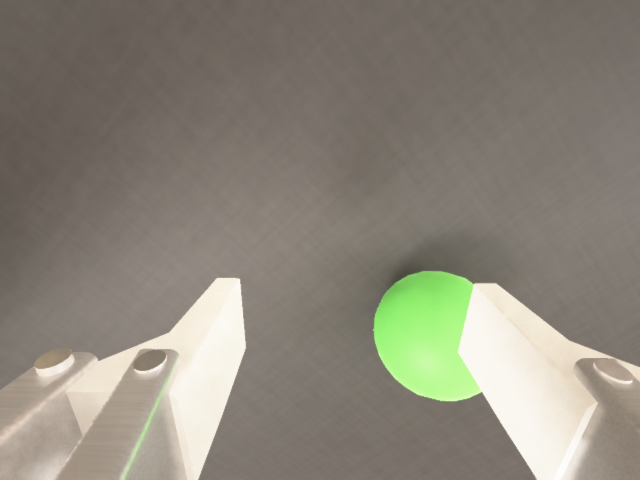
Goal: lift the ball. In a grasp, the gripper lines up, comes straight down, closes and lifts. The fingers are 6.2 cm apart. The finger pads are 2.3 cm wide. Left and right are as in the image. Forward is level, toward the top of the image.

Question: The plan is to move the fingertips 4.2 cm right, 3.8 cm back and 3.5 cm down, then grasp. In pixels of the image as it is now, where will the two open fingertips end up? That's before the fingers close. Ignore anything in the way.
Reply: [367, 342] and [510, 345]

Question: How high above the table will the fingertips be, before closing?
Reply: 3.3 cm

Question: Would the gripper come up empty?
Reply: No
